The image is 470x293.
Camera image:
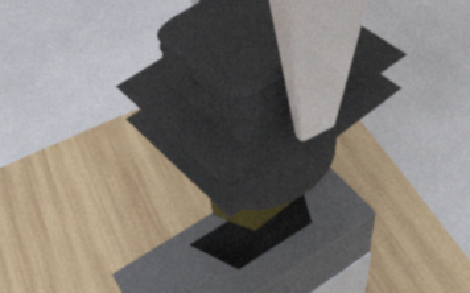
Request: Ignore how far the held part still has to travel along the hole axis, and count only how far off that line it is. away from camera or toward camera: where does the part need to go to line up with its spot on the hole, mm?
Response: toward camera, 8.0 mm

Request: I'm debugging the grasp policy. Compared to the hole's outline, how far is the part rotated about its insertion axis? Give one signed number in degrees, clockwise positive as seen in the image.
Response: -7°

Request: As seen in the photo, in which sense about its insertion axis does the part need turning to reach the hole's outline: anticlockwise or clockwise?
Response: clockwise

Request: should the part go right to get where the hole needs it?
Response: no

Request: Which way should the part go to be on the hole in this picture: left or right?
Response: left

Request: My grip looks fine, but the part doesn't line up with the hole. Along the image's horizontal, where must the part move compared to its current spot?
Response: To the left of it.
